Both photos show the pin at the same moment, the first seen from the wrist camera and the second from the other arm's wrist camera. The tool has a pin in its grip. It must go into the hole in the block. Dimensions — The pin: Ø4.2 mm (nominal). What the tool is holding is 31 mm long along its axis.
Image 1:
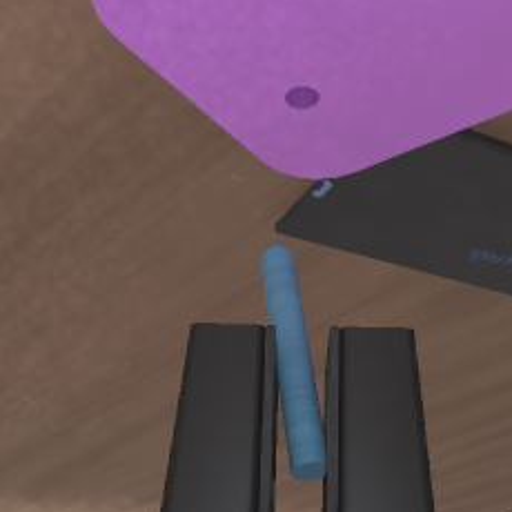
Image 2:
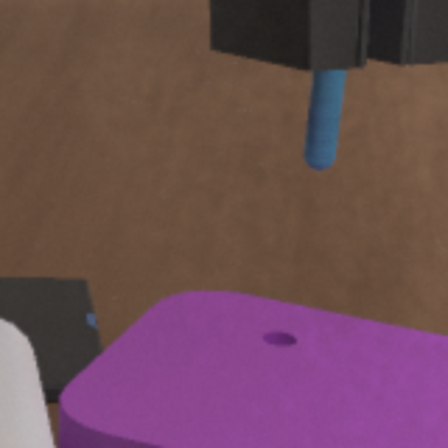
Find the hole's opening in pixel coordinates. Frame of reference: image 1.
(302, 97)
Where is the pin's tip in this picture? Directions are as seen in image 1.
(275, 248)
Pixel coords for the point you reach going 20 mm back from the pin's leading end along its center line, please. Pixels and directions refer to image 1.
(296, 383)
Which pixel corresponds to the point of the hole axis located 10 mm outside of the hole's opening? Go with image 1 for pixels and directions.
(304, 157)
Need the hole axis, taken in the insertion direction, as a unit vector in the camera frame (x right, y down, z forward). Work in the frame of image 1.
[-0.04, -0.89, 0.46]
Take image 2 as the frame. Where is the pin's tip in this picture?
(317, 168)
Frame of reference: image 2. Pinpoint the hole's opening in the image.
(279, 339)
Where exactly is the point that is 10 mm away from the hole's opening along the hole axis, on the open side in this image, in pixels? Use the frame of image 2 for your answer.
(286, 270)
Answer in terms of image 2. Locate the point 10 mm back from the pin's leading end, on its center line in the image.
(326, 99)
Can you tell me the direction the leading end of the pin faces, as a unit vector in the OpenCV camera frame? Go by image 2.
[-0.08, 0.84, 0.54]
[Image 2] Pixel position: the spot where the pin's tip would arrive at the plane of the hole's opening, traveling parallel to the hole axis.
(300, 332)
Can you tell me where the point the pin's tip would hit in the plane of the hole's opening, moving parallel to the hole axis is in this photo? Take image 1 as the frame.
(272, 100)
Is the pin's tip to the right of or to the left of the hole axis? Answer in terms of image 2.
Right
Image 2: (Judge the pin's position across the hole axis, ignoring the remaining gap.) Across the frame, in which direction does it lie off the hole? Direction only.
right
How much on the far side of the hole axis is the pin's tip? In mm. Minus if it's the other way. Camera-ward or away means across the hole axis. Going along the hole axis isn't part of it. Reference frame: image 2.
3.0
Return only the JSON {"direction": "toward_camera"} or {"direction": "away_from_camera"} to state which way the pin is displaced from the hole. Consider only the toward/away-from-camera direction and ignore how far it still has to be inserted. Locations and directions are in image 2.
{"direction": "away_from_camera"}
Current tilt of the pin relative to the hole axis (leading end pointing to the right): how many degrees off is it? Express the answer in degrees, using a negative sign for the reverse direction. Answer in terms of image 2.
-1
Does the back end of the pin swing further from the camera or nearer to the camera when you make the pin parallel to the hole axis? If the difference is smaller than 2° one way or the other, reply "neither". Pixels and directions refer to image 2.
Further
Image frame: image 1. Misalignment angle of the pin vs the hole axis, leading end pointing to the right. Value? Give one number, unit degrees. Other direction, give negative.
-6
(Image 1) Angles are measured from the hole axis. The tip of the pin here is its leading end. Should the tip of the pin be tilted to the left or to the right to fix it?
The tip should be tilted to the right.
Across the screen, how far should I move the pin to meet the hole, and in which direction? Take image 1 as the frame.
4.0 mm to the right
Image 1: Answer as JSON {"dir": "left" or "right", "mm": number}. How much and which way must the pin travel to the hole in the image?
{"dir": "right", "mm": 4.0}
